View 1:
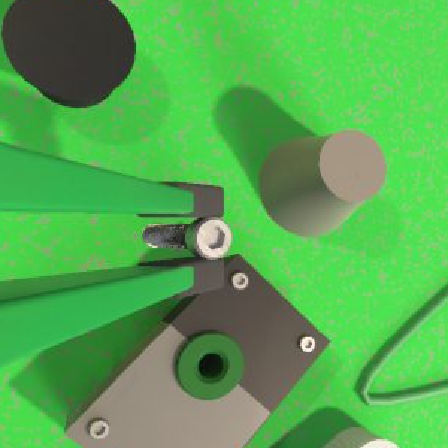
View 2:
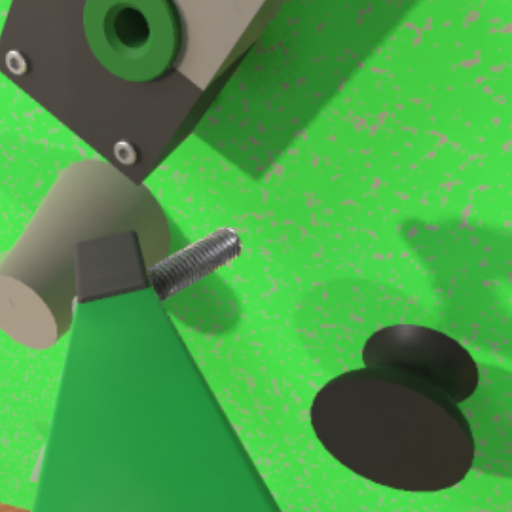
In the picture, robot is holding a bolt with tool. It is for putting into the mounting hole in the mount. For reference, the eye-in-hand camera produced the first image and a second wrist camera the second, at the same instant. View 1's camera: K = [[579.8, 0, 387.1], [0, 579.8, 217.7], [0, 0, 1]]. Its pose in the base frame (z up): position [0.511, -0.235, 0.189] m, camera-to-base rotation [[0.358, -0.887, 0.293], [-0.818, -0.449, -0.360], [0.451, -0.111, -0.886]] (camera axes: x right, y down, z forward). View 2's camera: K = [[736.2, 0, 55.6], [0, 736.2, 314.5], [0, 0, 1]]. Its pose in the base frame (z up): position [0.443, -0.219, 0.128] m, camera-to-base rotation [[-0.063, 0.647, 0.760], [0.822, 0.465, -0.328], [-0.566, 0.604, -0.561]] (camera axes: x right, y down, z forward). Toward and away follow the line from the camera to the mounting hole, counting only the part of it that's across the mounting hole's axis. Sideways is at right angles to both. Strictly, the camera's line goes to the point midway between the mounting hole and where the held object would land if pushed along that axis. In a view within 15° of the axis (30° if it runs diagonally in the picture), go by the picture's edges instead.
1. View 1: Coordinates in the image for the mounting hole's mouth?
(211, 366)

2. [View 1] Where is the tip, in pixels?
(153, 235)

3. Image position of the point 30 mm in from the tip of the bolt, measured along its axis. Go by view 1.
(212, 237)

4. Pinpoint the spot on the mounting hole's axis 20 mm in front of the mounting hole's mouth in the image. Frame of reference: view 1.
(226, 375)

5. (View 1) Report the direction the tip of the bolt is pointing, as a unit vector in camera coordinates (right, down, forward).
[-0.71, 0.00, 0.70]

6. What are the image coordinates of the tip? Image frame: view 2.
(230, 241)

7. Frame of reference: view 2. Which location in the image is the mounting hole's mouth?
(127, 31)

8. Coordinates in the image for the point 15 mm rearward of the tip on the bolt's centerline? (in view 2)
(165, 279)

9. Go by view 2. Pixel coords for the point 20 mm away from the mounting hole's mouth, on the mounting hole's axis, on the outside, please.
(59, 83)

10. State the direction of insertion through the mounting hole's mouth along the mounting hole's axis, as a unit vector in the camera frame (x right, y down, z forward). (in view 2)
[0.57, -0.60, 0.56]

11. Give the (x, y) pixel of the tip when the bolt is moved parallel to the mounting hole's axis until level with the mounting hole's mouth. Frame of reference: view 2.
(250, 217)

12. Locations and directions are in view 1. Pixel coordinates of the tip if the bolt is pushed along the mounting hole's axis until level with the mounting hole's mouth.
(150, 237)

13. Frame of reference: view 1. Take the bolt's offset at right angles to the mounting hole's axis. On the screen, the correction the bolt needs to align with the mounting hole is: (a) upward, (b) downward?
(b) downward

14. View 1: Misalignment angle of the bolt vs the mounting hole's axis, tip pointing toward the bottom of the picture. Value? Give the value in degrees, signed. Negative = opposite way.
-5

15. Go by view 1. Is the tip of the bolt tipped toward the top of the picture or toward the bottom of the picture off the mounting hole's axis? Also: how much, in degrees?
up, 5°

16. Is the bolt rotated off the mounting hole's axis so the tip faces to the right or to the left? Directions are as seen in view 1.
left

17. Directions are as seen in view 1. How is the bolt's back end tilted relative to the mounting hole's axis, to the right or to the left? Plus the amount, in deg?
right, 19°

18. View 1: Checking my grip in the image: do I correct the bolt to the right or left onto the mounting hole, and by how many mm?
Right, 17.1 mm

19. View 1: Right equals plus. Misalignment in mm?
-17.1 mm

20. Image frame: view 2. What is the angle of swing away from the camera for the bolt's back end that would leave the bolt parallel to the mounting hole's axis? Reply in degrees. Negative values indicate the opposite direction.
-12

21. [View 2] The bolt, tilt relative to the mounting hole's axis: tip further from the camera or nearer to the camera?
nearer
